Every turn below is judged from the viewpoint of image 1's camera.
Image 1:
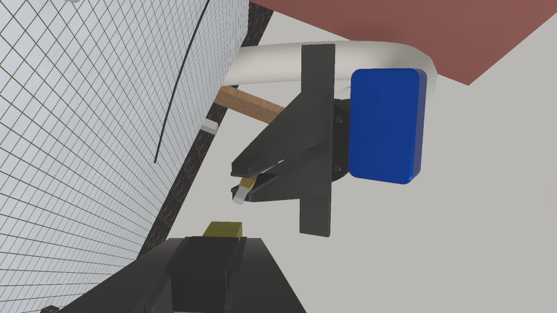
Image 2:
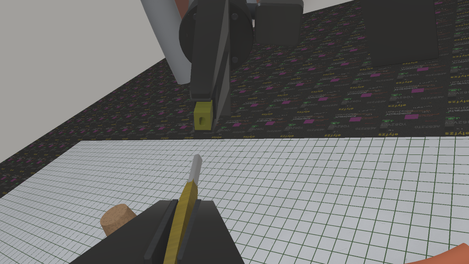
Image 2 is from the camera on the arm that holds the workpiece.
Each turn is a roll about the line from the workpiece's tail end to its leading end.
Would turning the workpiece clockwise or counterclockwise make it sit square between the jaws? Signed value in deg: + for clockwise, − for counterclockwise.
-22.9

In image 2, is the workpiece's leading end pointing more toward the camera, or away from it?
away
